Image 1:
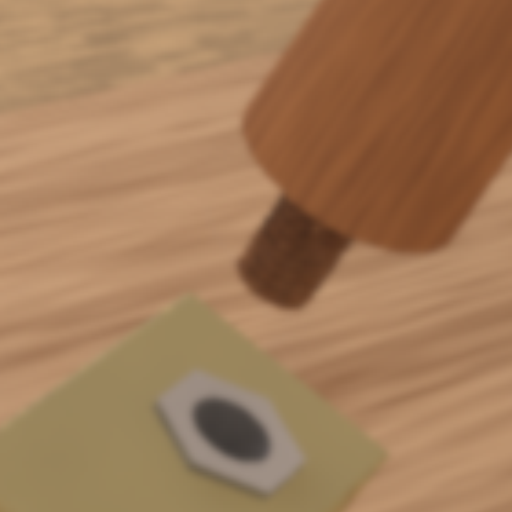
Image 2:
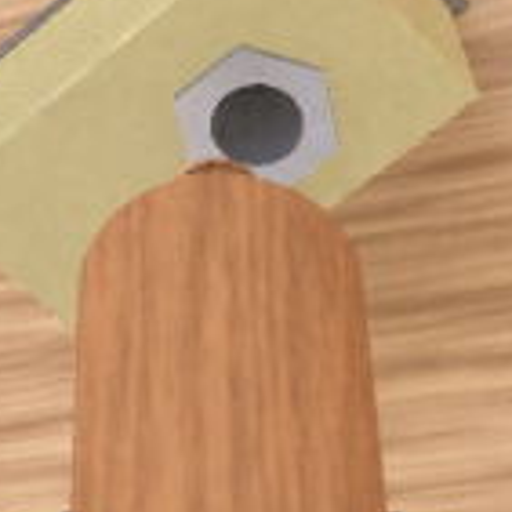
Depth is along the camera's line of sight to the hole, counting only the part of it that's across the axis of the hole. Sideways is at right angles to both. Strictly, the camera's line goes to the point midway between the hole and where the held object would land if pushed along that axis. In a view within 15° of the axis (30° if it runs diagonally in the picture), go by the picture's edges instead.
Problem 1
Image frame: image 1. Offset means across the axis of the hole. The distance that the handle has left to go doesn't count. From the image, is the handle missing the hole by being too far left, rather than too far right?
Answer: Yes
